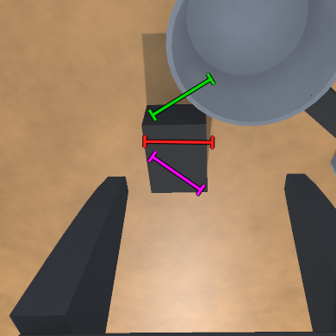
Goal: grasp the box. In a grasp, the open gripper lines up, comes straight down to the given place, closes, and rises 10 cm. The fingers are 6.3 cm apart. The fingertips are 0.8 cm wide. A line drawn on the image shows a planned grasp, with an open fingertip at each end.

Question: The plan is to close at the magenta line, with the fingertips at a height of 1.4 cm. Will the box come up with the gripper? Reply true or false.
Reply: false
